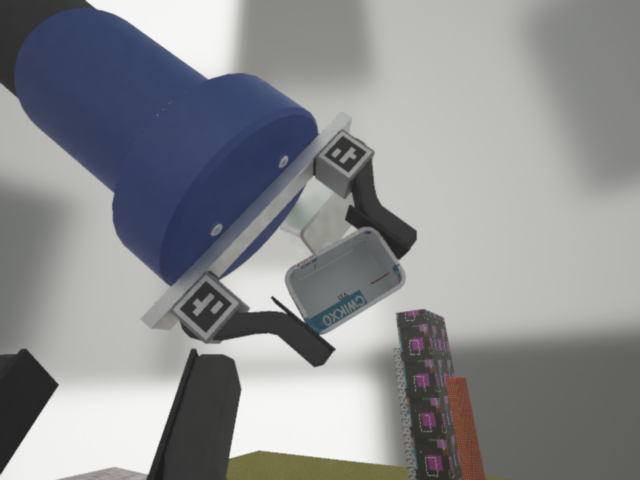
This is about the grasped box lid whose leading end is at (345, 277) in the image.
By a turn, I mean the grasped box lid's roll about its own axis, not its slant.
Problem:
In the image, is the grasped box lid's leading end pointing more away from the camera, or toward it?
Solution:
Toward
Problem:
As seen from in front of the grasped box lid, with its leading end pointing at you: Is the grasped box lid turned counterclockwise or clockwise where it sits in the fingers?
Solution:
Clockwise
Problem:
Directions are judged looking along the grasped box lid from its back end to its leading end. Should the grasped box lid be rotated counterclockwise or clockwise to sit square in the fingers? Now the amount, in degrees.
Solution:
Clockwise, 21 degrees
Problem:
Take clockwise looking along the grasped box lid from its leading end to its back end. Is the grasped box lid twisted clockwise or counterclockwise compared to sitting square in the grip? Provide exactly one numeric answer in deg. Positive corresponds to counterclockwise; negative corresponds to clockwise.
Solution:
-21
